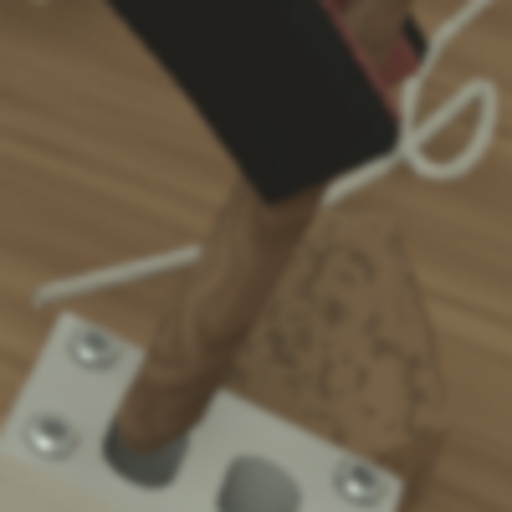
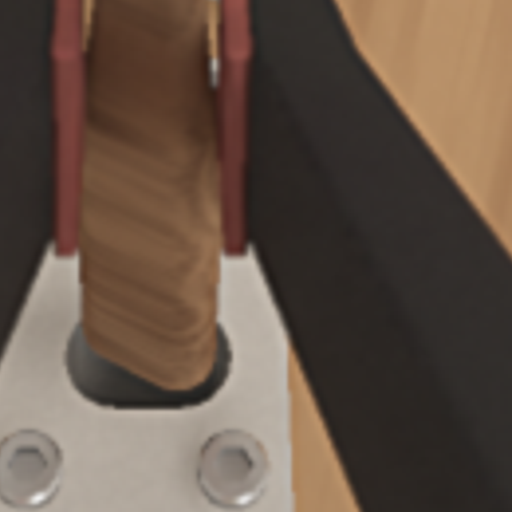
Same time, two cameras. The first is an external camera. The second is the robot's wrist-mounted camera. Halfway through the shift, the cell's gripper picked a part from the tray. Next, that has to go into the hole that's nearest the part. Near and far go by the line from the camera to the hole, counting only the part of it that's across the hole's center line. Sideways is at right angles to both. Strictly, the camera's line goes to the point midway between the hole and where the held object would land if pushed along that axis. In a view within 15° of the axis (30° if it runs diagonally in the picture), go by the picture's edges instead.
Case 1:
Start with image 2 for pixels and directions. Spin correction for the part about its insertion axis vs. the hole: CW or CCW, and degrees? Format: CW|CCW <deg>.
CCW 27
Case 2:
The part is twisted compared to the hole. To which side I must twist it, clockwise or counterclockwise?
Counterclockwise
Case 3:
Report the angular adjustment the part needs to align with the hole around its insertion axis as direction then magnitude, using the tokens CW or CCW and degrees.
CCW 27
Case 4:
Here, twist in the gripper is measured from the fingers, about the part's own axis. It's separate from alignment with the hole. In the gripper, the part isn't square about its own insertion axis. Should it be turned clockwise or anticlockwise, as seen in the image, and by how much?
anticlockwise, 27°
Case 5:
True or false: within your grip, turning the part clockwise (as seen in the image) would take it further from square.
True
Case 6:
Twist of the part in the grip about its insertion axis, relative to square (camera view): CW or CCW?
CW
